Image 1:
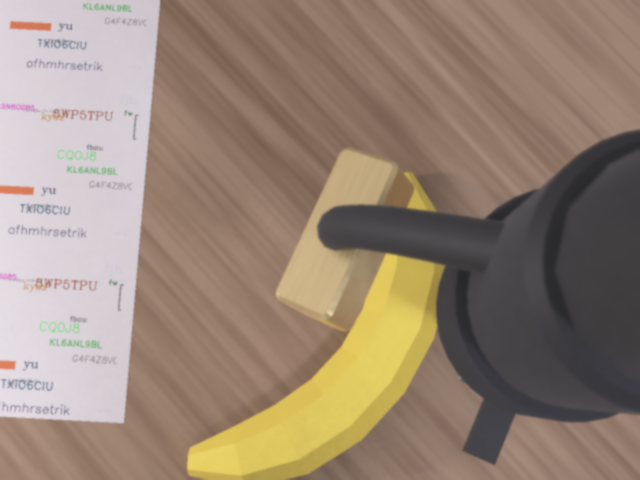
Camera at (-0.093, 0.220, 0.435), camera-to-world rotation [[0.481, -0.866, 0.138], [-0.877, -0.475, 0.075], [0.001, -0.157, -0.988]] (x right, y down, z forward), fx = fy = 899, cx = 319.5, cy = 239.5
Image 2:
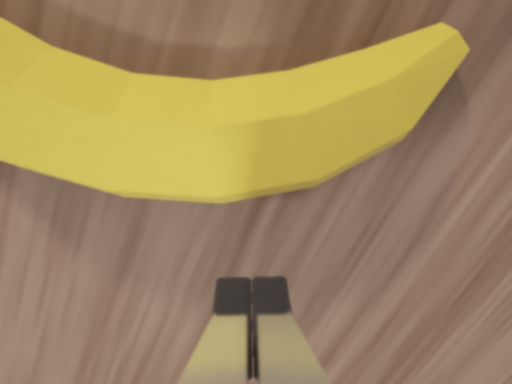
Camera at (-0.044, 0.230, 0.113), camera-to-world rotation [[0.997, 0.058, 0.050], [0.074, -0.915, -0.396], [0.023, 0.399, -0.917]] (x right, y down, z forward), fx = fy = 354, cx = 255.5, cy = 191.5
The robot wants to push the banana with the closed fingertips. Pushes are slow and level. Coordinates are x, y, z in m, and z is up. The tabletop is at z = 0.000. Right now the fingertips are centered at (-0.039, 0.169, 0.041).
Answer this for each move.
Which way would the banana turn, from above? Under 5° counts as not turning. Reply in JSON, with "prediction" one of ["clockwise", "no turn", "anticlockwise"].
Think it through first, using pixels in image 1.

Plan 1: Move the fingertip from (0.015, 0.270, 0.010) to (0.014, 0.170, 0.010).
Center of mass: (354, 356)
Path: (336, 137) to (518, 237)
Looking along the push, its line passes 0.088 m left of the center of mass.
Pushing on the left turns it clockwise.
Answer: {"prediction": "clockwise"}
